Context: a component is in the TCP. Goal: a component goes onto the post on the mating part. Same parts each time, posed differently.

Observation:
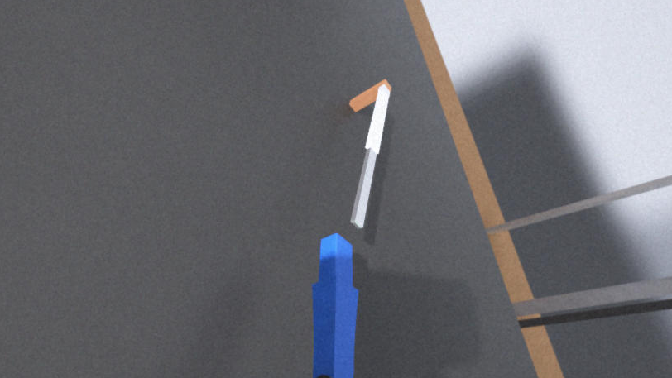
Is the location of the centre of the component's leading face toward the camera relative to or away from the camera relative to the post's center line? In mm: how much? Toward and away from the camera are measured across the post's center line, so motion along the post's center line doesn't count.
toward, 7 mm
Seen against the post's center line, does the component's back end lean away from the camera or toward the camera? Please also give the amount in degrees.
away, 0.8 degrees
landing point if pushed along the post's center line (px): x=344, y=213
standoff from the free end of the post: 16 mm

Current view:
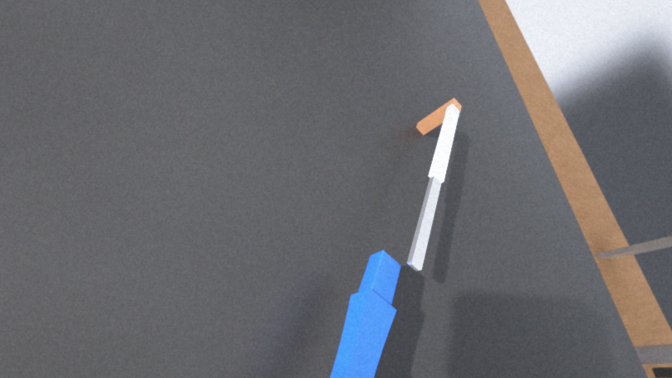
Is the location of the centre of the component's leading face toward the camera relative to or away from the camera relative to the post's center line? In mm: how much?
away, 1 mm
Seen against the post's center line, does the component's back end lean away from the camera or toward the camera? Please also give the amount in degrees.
toward, 2.4 degrees
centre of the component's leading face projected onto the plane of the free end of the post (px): x=385, y=259
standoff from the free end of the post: 0 mm
